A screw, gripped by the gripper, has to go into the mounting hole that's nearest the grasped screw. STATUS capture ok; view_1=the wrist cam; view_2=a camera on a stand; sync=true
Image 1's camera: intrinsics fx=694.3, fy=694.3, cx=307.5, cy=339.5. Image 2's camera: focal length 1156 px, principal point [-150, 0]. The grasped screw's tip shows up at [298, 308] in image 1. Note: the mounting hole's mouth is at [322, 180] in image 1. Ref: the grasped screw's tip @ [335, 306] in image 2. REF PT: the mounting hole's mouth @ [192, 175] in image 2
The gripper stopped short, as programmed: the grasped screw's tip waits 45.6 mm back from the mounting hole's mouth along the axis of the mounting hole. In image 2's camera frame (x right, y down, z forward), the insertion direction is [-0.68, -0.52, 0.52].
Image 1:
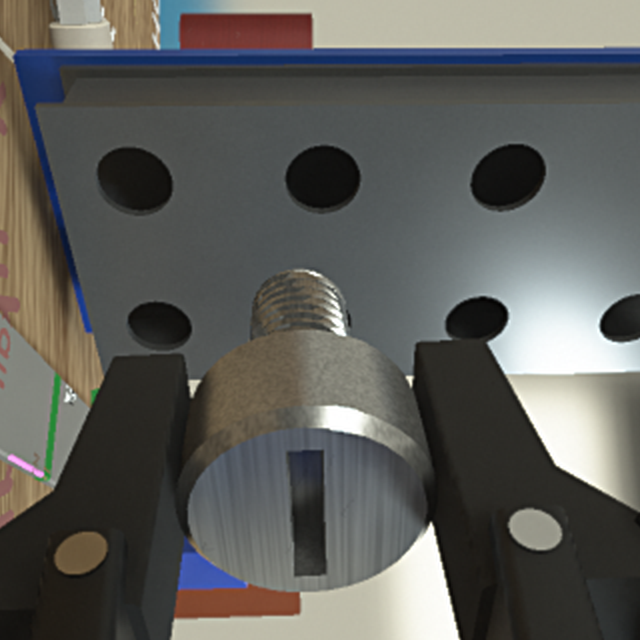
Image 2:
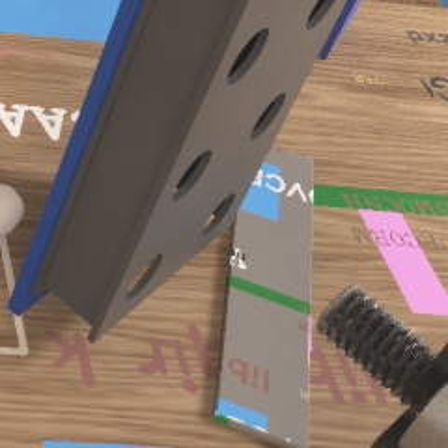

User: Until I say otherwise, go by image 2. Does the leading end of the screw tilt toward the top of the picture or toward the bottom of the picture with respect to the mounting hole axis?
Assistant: up
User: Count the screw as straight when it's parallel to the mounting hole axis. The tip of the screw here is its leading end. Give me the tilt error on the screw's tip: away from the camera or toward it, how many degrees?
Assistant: Away from the camera, 5°
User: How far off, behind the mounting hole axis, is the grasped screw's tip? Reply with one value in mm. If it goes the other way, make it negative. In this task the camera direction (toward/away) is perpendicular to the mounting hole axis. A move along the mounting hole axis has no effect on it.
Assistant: 3.7
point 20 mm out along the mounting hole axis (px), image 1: [328, 229]
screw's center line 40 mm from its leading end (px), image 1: [306, 481]
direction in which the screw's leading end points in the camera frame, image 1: [-0.04, -0.56, 0.83]
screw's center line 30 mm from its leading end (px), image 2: [443, 398]
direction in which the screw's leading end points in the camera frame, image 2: [-0.59, -0.56, 0.59]
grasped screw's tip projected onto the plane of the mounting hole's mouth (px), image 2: [182, 194]
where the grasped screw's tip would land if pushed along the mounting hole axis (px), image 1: [292, 177]
